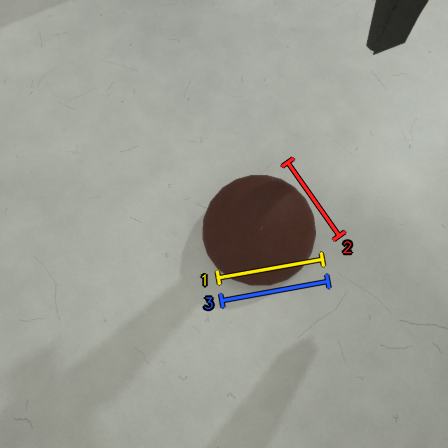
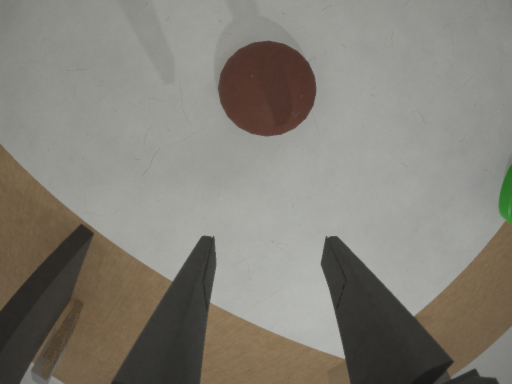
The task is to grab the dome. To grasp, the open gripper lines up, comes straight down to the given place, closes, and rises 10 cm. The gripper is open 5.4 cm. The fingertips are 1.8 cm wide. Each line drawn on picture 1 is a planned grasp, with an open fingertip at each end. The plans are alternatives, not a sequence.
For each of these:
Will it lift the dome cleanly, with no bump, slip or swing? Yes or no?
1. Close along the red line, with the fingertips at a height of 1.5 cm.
No
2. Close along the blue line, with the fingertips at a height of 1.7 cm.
No
